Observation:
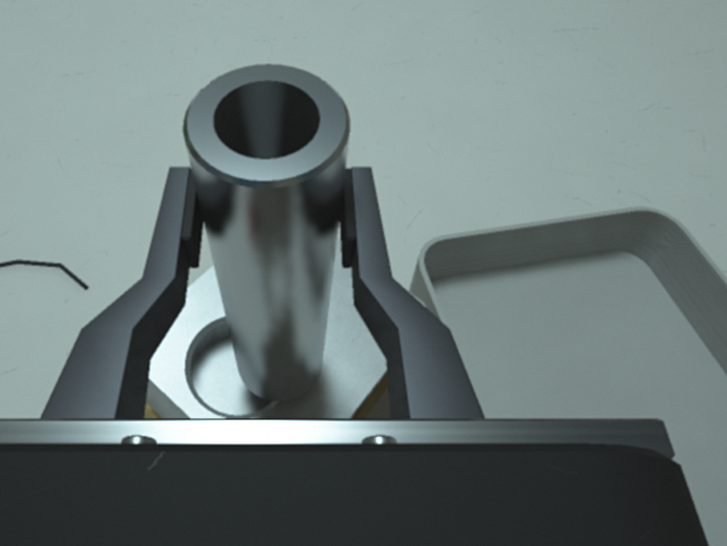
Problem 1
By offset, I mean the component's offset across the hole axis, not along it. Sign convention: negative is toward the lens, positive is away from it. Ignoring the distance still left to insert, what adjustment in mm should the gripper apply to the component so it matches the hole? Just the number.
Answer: -3.8
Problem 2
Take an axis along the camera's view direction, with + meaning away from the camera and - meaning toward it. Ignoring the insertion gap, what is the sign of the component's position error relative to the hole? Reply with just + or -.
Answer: +
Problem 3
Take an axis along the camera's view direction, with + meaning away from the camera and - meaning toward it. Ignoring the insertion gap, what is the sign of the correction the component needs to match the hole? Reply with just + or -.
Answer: -
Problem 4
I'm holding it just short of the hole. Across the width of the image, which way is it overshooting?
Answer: To the right.
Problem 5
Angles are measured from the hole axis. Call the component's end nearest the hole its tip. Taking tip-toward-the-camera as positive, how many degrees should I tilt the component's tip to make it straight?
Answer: 2 degrees
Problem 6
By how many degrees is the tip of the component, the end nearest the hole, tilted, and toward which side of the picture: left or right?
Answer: 7° to the right
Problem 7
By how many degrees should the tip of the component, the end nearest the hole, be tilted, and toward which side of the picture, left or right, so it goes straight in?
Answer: 7° to the left
